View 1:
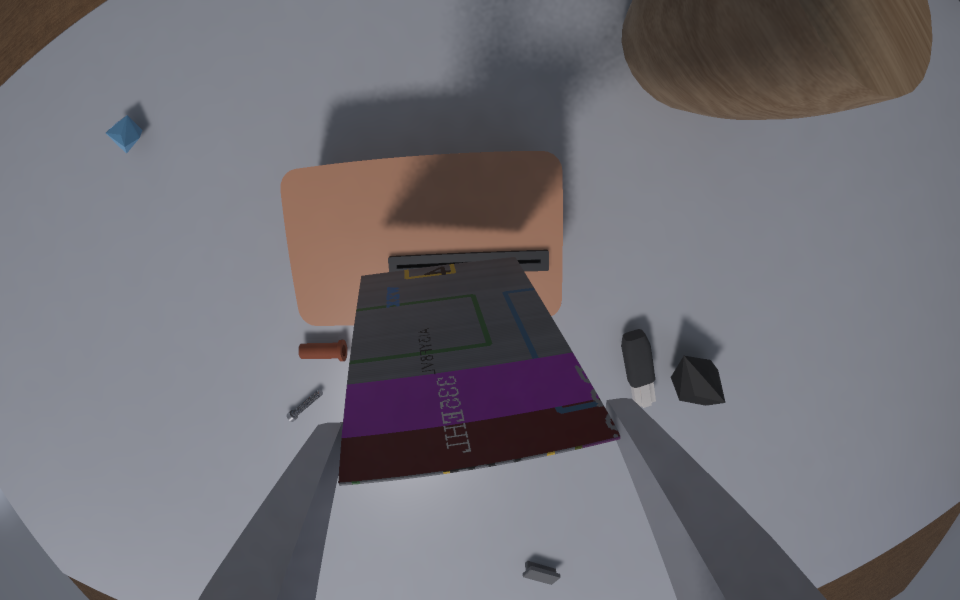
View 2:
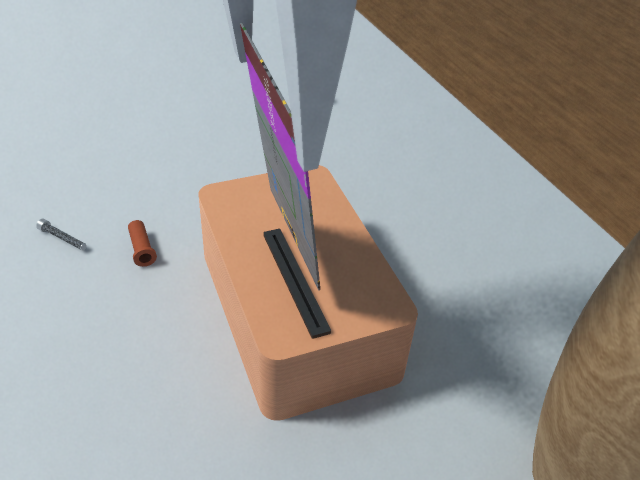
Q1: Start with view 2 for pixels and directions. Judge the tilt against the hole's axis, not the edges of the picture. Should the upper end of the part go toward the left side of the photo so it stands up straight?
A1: No

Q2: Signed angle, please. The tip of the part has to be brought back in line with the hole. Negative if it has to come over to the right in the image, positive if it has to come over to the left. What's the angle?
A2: 6°

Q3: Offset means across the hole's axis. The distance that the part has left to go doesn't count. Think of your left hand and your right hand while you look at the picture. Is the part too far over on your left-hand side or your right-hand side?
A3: It's too far over on the left-hand side.

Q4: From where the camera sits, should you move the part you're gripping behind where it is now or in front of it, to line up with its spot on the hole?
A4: In front

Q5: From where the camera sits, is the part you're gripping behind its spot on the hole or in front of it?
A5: Behind

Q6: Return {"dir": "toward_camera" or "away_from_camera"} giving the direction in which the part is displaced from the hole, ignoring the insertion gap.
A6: {"dir": "away_from_camera"}

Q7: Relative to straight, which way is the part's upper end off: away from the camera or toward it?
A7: Its upper end is off toward the camera.

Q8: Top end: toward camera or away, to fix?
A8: away

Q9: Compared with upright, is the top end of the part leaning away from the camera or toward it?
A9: toward
